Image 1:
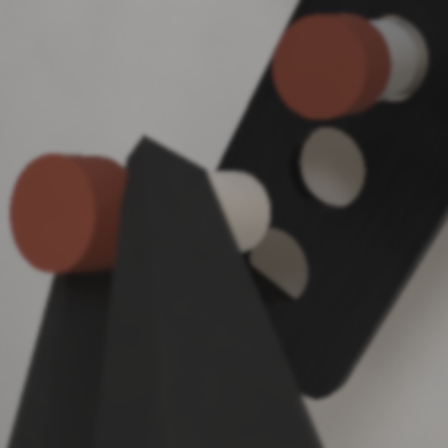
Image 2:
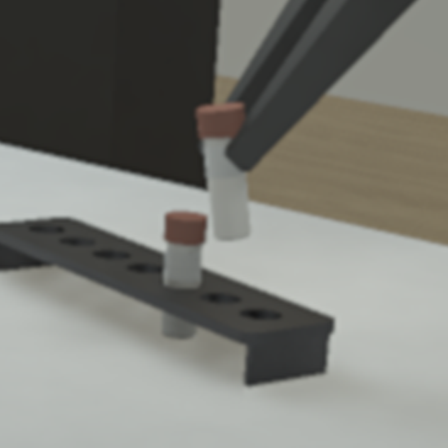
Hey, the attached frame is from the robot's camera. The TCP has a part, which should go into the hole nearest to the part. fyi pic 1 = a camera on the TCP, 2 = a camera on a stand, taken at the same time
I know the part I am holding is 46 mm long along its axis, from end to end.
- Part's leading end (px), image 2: x=232, y=237
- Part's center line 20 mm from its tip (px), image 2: x=227, y=181
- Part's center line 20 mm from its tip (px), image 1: x=167, y=212
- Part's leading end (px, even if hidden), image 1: x=239, y=211

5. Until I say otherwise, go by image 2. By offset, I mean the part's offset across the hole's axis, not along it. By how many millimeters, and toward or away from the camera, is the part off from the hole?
5.5 mm toward the camera.

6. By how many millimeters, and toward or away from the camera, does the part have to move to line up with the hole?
5.5 mm away from the camera.
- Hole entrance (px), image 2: x=220, y=298
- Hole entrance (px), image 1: x=325, y=168

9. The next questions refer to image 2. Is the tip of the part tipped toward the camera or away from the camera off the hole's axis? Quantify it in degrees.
Toward, 1 deg
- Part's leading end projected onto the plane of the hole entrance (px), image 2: x=227, y=302
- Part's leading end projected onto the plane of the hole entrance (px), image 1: x=306, y=190
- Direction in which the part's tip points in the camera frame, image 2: [0.11, 0.93, 0.36]

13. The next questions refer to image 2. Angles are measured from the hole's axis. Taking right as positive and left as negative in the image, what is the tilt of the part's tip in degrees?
10°

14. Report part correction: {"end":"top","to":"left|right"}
{"end":"top","to":"right"}

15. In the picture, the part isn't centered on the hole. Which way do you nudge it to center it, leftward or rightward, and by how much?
Leftward, 2.7 mm

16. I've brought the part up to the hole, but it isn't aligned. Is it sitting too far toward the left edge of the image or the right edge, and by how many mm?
The right edge, 2.7 mm
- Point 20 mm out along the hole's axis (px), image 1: x=272, y=184
